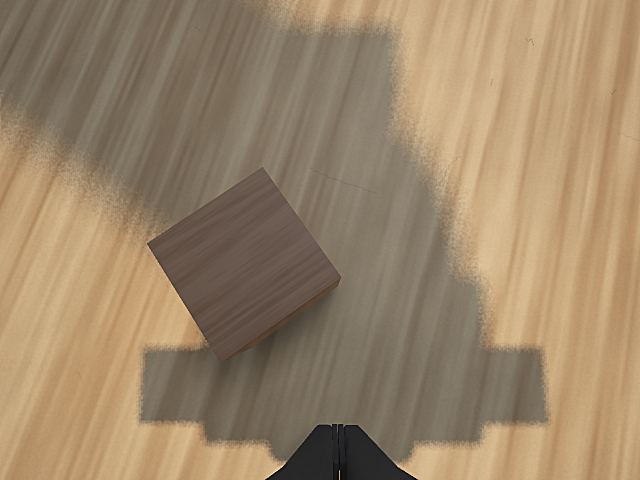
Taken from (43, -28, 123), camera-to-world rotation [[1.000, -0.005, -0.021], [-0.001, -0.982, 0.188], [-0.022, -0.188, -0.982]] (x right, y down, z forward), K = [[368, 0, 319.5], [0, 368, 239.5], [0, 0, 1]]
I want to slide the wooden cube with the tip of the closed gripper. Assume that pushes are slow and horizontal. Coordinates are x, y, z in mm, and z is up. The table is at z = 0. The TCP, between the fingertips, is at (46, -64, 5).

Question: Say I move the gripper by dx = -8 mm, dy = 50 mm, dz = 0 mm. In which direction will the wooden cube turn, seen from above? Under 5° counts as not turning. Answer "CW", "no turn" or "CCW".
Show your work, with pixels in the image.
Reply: The push goes from (337, 434) to (311, 267).
In the image, it goes mostly up.
The center of mass is at (256, 268). Projected to the push's height, it's at (263, 272).
The push's line passes right of the center of mass.
Pushing up, right of the center of mass, turns it counterclockwise.
Answer: CCW
